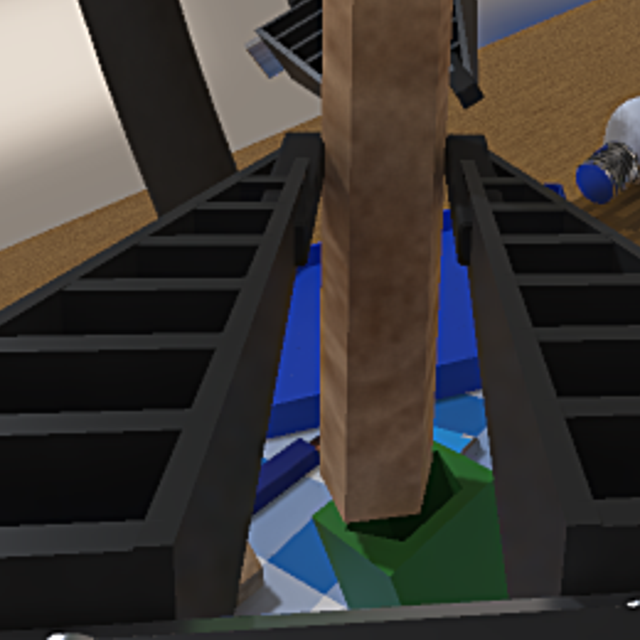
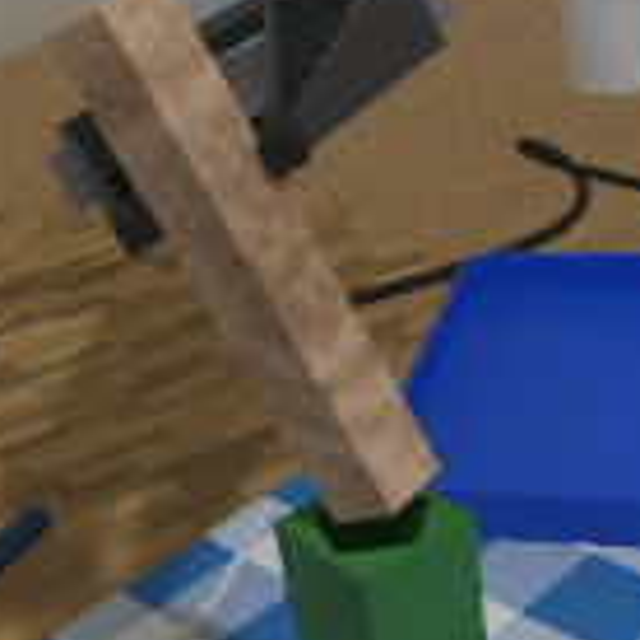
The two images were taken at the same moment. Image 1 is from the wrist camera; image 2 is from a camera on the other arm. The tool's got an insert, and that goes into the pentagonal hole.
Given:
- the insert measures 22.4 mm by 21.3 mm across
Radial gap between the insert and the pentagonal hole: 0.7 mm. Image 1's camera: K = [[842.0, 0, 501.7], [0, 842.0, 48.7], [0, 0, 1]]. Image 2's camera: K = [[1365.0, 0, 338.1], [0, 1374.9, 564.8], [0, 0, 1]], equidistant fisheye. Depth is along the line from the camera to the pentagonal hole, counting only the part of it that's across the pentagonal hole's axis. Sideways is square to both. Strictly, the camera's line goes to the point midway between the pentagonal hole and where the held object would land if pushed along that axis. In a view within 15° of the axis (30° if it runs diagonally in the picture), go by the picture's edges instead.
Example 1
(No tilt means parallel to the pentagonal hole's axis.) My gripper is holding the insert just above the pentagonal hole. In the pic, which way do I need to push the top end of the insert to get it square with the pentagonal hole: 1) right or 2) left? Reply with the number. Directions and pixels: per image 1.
2

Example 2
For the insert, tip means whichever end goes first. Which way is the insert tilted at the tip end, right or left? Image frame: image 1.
Left

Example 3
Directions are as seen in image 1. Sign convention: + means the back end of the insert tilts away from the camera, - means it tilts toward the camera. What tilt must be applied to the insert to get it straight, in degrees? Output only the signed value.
+10.4

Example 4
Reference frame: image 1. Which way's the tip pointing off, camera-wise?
Away from the camera.

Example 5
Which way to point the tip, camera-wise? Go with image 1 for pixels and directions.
Toward the camera.

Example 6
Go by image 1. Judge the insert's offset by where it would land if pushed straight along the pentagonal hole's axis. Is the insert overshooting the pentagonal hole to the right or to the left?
left
